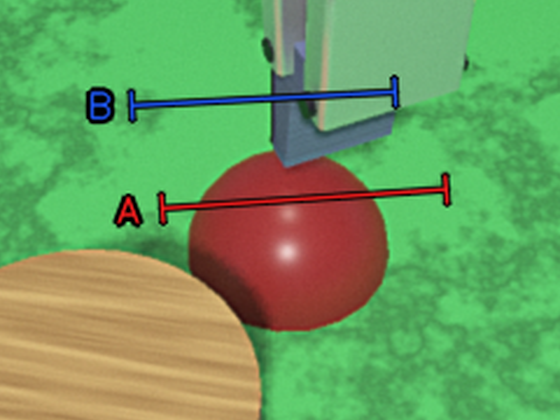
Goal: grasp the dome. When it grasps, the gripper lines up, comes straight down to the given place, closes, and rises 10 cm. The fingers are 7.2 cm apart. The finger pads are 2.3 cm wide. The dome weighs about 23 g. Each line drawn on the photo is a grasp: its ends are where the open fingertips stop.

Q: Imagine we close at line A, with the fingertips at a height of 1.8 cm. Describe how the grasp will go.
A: It slips out of the fingers as they lift.
